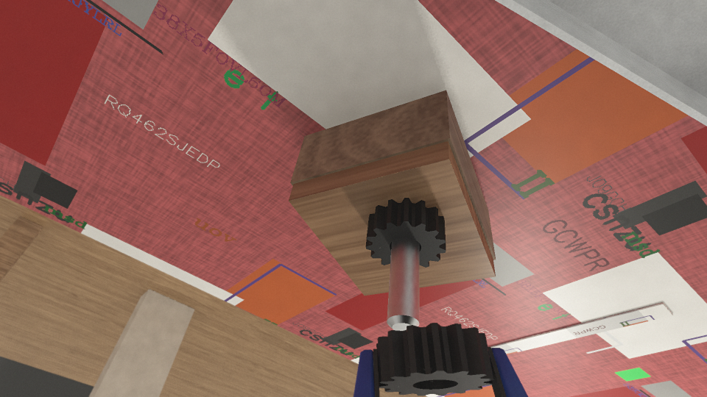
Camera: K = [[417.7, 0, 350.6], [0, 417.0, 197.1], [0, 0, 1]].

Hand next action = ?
Tilt the gripped cog's rear end 6° left and 9° to the near side, pivoting on its leading end. Move the gripped cog 9 mm left and 15 mm to the far side. Then guide it straight on.
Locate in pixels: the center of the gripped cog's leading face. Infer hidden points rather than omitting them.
[430, 341]
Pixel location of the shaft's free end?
[402, 328]
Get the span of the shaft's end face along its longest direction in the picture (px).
22 px
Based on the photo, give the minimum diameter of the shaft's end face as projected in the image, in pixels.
10 px
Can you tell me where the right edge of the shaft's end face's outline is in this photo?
[413, 328]
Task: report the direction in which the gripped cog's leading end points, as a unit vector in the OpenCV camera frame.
[-0.01, -0.81, 0.58]
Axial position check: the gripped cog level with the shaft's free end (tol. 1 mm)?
No
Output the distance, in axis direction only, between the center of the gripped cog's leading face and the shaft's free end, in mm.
11 mm
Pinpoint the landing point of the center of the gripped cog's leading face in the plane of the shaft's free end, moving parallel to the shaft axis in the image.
[429, 308]
